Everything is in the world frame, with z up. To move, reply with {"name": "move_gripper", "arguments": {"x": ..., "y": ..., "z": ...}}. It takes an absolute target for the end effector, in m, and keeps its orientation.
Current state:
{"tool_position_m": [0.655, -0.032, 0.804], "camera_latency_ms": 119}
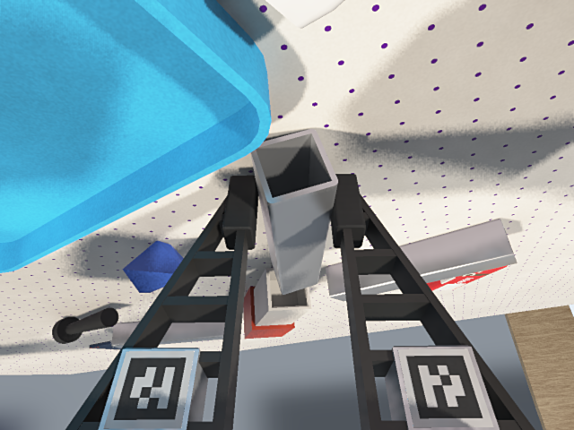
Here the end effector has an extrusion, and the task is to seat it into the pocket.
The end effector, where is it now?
[0.655, -0.032, 0.804]
